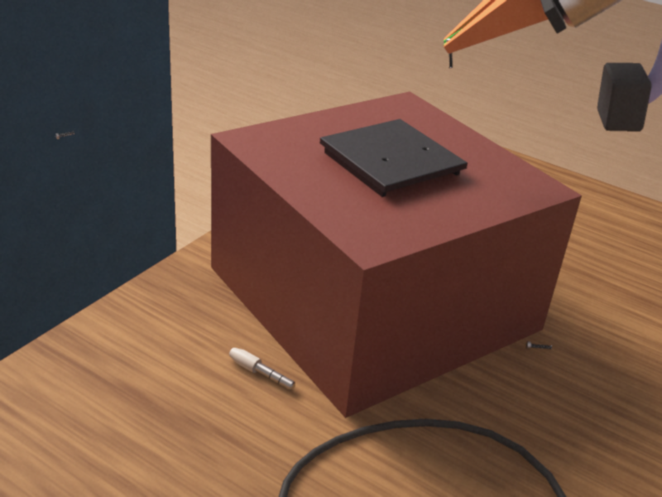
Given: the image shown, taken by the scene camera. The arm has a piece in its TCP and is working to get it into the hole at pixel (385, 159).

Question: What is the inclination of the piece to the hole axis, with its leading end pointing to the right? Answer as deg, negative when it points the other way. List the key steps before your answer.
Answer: Leading end at x=450, y=68
10 mm back along its center line: x=450, y=51
If it were straight, that would be at x=453, y=52
The difference has a component of 2.6 px to the left
At about 1.61 px/mm, that's 2.6 / 1.61 = 1.6 mm
Its top leans asin(1.6 / 10) = 9° that way, so its leading end points to the right
So: +9
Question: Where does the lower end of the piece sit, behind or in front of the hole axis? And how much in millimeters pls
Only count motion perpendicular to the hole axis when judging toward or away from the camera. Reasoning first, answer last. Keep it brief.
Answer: Leading end at x=450, y=68, hole at x=385, y=159
Gap along the axis ≈ 58.5 mm
Pushed straight in, it lands at x=436, y=150
Its miss has a component of 15.7 px away from the viewer
Scale that way ≈ 0.69 px/mm
Offset = 15.7 / 0.69 = 22.8 mm
So: behind, 22.8 mm
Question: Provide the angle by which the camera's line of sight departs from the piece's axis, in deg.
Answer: 87°
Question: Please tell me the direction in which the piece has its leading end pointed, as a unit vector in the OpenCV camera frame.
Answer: [0.04, 0.97, 0.26]
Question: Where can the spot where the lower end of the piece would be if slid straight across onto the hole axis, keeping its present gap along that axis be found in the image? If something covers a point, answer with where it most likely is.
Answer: x=396, y=74
